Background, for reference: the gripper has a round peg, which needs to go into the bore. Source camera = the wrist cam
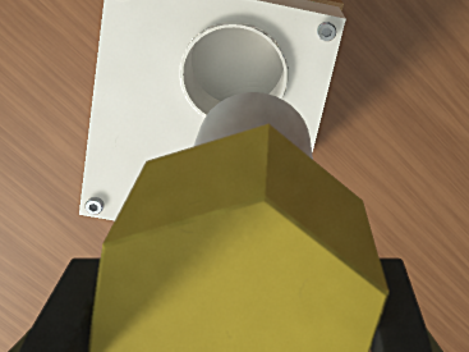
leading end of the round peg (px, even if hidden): (254, 141)
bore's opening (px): (233, 76)
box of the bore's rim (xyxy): [183, 27, 284, 122]
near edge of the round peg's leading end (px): (263, 97)
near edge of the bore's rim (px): (242, 28)
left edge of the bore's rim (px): (183, 67)
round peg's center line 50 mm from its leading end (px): (241, 263)
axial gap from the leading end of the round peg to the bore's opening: 32.5 mm
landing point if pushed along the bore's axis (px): (259, 99)

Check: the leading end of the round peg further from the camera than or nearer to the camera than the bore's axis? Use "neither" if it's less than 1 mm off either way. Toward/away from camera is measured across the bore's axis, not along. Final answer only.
further

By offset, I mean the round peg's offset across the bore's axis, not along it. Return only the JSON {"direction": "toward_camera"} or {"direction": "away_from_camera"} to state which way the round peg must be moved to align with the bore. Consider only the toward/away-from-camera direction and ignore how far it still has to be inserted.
{"direction": "toward_camera"}

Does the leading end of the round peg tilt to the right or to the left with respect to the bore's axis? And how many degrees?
0°

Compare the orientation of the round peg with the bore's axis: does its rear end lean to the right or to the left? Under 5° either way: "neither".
neither
